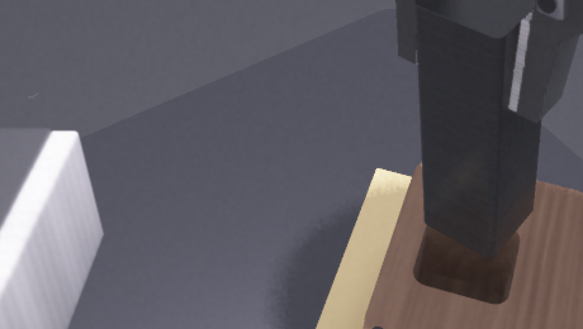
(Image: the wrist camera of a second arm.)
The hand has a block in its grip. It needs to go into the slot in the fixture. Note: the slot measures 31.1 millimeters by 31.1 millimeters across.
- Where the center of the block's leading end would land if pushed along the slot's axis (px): (470, 248)
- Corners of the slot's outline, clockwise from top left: (432, 206), (522, 230), (506, 308), (409, 281)
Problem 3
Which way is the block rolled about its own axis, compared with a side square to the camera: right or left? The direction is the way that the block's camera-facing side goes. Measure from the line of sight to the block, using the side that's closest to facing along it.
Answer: Left
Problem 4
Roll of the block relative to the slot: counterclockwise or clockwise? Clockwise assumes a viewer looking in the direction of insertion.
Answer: Clockwise
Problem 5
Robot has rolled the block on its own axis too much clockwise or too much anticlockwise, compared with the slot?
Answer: clockwise
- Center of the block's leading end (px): (479, 213)
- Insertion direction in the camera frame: [-0.08, 0.70, 0.71]
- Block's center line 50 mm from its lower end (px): (481, 95)
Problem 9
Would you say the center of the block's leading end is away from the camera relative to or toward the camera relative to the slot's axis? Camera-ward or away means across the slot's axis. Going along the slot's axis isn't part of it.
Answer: Away
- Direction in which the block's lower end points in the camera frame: [0.05, 0.72, 0.69]
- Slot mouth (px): (467, 255)
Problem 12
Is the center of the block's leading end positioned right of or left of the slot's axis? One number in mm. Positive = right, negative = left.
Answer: 0.3
